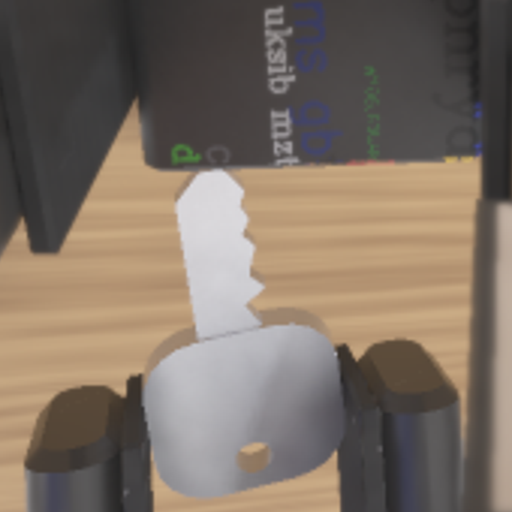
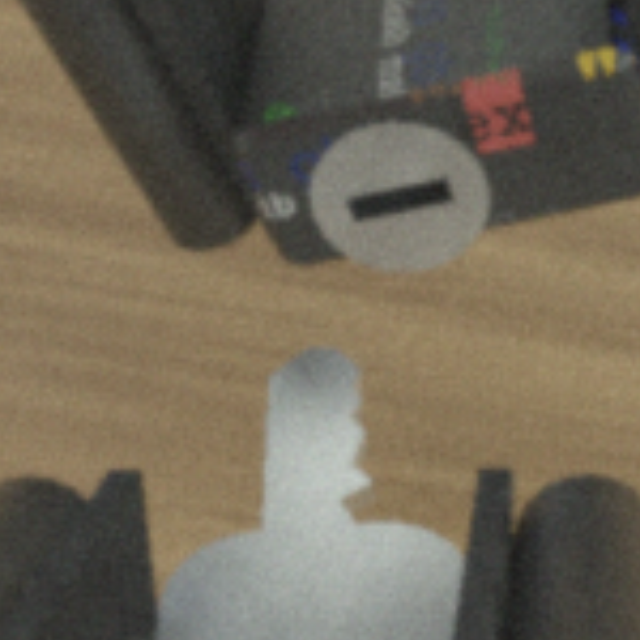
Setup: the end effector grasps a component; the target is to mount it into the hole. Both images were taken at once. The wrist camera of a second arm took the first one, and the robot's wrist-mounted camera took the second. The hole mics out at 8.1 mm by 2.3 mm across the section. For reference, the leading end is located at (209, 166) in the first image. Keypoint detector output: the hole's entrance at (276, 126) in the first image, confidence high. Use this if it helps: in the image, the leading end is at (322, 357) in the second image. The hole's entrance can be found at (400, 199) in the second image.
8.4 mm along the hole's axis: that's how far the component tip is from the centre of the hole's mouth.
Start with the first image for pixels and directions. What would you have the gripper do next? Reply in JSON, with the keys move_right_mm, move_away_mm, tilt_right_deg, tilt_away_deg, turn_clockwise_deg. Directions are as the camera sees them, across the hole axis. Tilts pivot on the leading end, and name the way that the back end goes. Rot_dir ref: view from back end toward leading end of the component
{"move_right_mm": 6.7, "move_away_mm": -8.2, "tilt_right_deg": -3, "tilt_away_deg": 0, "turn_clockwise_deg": -12}
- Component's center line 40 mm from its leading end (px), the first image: (257, 472)
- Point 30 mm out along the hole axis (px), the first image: (294, 383)
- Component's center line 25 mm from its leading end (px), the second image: (319, 597)
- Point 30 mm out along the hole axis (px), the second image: (385, 474)
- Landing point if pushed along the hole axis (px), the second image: (328, 289)
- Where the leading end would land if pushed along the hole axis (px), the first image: (202, 93)
